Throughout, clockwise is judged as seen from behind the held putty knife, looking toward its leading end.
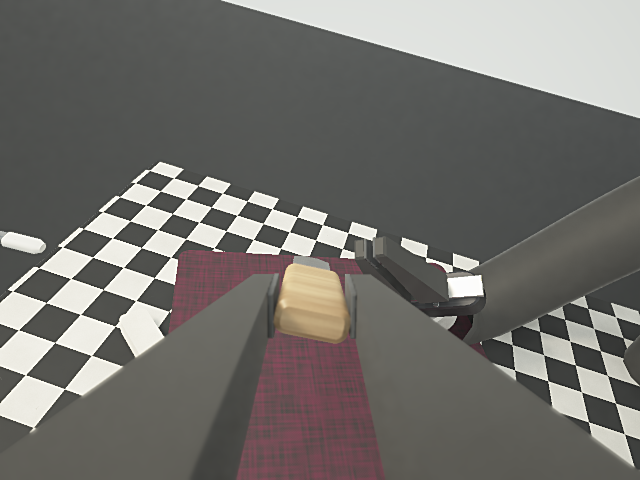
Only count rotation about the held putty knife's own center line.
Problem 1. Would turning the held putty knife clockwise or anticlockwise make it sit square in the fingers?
Anticlockwise
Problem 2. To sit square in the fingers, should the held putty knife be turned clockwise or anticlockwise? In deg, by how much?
Anticlockwise, 12°
